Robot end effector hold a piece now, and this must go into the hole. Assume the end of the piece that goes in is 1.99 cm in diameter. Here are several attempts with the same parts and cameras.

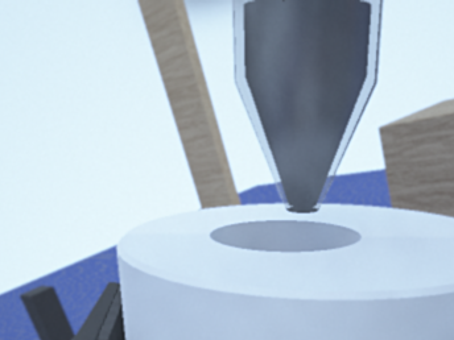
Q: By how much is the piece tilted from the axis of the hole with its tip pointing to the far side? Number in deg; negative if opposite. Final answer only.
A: 3
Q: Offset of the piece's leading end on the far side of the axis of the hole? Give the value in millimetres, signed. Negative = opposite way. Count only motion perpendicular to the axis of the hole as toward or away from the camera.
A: 0
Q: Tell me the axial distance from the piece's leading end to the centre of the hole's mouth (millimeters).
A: 4 mm

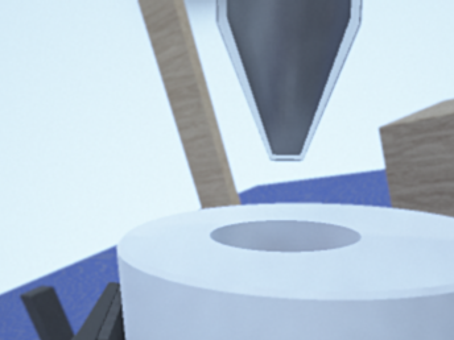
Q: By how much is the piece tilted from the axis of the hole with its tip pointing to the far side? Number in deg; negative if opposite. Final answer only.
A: 0
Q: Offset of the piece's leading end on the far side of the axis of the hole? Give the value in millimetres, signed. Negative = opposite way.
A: 0
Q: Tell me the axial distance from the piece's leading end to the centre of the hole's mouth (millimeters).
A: 11 mm

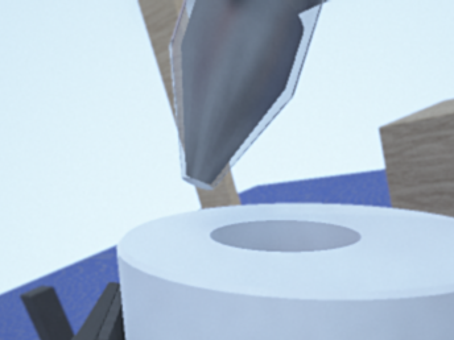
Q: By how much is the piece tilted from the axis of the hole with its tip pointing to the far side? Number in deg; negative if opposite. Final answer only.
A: -20
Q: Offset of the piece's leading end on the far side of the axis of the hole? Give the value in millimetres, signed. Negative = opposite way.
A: 2
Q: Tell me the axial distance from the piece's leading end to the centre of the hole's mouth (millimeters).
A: 7 mm

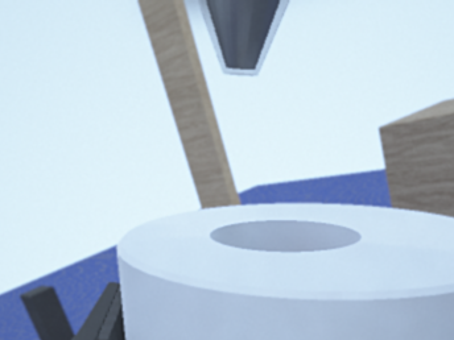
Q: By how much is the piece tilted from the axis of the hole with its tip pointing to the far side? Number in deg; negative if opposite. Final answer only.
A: 0
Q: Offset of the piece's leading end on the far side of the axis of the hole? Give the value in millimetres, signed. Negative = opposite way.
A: 1
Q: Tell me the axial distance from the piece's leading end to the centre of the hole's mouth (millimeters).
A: 23 mm

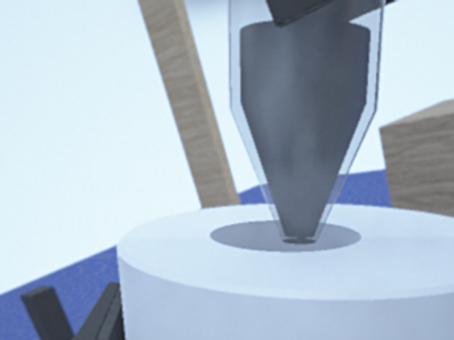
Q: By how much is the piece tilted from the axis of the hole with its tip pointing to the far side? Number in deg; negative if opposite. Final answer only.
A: -2
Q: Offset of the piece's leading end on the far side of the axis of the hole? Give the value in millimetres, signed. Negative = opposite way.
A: -6
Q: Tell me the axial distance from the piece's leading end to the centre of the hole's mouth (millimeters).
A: 0 mm

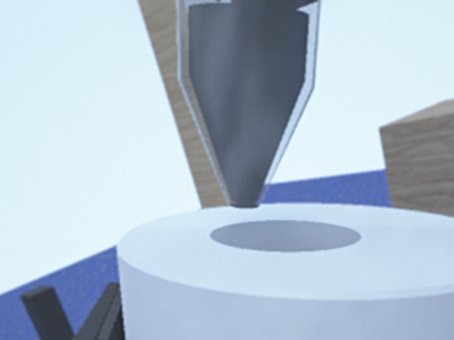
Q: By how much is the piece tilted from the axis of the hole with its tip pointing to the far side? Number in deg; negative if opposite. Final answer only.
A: 3
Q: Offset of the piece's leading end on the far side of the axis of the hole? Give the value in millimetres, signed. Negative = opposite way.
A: 4
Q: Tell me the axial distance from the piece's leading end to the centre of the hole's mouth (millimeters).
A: 4 mm

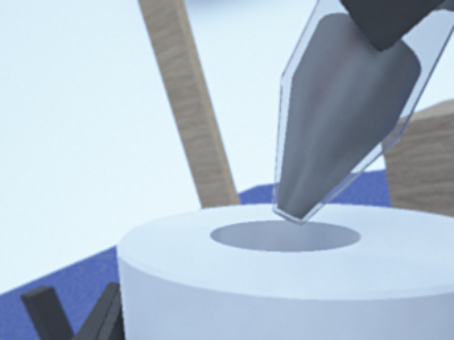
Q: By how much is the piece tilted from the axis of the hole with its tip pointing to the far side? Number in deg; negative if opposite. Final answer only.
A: -17
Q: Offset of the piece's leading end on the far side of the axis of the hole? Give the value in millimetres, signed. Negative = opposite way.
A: -2
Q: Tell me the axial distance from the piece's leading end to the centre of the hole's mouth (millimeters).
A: 3 mm

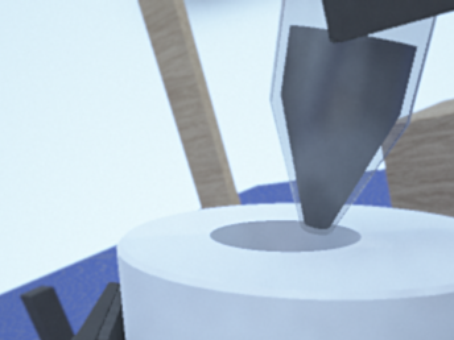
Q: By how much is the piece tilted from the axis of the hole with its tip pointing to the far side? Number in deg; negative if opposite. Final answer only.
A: 10
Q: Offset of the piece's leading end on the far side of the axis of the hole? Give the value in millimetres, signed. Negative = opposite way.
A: 1
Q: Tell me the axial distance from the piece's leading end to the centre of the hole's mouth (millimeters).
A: 1 mm
